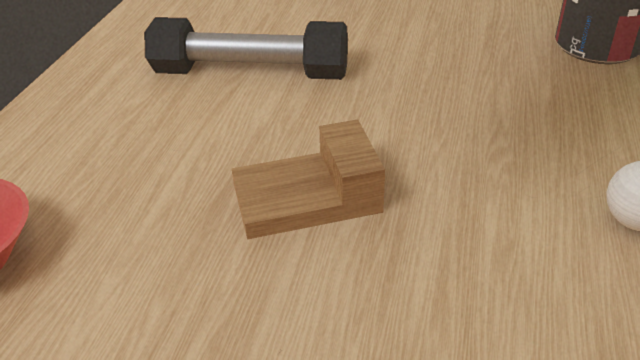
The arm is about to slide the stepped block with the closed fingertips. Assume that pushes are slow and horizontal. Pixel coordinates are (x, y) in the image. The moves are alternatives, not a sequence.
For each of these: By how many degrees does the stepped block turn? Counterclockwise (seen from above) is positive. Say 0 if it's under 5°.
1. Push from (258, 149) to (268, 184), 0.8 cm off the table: 28
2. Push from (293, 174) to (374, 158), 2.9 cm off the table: 18
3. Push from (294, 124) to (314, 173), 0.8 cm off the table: 0
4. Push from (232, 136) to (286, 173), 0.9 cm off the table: 21
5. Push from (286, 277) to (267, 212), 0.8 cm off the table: -22
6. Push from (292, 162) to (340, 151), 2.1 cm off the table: -24
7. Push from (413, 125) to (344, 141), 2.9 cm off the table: 13
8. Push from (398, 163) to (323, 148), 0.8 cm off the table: 36
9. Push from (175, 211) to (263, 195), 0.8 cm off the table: 0
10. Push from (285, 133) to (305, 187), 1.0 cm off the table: 28
